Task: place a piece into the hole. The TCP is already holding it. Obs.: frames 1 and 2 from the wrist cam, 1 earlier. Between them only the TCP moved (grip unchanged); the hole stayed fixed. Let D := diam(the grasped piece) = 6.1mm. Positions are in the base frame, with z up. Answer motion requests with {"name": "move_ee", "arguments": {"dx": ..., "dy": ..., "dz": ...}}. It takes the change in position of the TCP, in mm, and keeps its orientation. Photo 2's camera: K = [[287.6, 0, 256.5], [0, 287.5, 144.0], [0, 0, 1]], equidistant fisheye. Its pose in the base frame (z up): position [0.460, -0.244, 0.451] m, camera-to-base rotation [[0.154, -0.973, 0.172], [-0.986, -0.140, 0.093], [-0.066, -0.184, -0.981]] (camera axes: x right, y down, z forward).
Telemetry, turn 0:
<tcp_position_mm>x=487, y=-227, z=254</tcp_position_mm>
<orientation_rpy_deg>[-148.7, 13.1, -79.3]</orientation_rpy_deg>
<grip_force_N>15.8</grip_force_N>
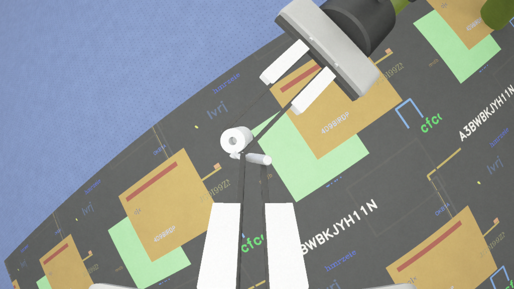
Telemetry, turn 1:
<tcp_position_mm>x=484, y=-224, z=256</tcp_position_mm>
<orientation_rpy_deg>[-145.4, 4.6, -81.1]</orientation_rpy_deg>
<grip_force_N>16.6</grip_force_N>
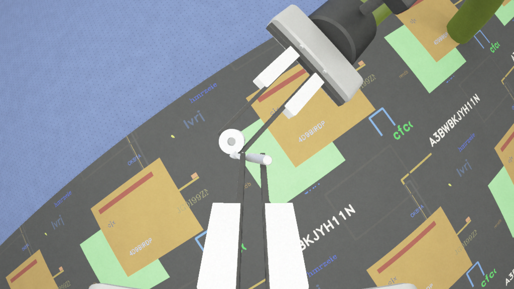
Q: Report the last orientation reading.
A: [-145.4, 4.6, -81.1]
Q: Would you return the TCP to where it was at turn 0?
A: {"name": "move_ee", "arguments": {"dx": 3, "dy": -3, "dz": -2}}
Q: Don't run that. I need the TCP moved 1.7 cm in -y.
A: {"name": "move_ee", "arguments": {"dx": 0, "dy": -17, "dz": 0}}
